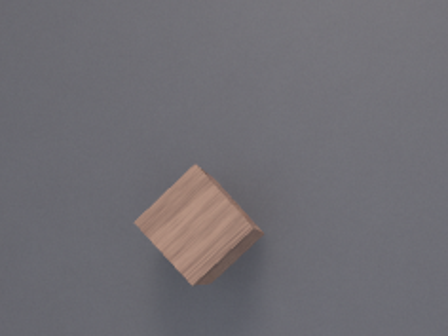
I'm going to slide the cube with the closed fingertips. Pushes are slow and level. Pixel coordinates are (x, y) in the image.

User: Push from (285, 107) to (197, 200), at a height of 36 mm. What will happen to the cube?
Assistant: It slides, and turns counterclockwise by about 20° (seen from above).
